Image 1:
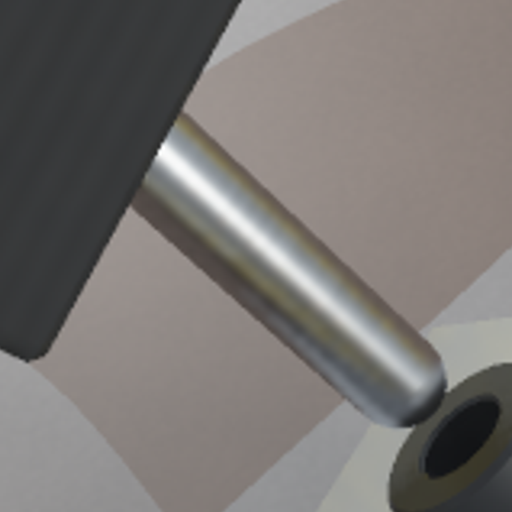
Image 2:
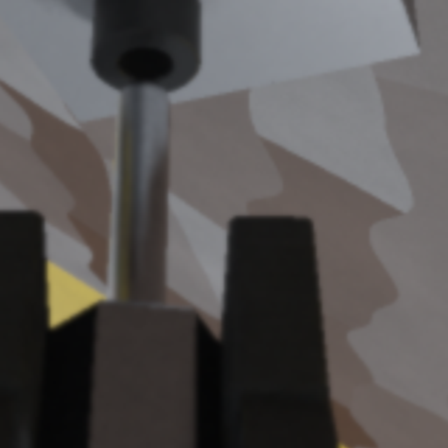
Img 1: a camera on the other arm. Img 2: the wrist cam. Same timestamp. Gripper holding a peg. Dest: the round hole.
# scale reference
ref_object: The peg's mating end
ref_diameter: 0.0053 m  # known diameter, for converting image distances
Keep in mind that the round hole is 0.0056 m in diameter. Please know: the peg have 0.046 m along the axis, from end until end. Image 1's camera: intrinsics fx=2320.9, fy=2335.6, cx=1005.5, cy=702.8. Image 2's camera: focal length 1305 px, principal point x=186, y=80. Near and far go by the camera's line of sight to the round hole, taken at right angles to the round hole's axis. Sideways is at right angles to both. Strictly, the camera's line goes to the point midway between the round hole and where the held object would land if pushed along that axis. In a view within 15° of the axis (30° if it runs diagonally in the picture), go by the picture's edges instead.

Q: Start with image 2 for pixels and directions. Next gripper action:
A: It's lined up and straight, so guide it straight in.
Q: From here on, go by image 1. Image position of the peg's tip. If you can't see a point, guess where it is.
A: x=430, y=410
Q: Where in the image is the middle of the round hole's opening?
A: x=459, y=436
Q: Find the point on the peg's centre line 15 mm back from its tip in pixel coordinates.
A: x=227, y=223
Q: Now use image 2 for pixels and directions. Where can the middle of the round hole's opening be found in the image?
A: x=145, y=65
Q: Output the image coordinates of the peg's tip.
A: x=144, y=83
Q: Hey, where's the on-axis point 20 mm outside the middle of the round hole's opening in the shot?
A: x=139, y=236
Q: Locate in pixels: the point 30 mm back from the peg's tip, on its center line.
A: x=134, y=359
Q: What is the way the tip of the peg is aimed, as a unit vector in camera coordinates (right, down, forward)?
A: [0.01, -0.80, 0.60]
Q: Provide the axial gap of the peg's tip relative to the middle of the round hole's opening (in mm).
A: 2.3 mm
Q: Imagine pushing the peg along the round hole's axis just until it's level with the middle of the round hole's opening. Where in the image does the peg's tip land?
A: x=145, y=65
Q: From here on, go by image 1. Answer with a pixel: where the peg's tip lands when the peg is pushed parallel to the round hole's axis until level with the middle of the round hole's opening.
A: x=459, y=436
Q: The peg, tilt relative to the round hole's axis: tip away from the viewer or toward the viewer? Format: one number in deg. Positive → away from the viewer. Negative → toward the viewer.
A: 0
